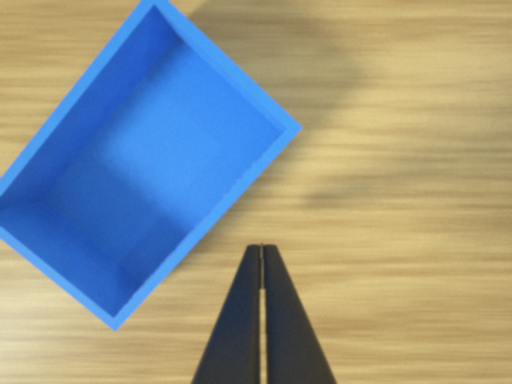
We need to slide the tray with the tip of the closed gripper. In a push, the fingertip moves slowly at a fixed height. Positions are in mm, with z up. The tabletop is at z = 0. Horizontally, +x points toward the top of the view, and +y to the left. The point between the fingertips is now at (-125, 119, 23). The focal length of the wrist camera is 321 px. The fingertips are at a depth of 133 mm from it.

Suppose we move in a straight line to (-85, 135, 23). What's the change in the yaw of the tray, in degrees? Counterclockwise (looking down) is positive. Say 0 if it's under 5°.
18
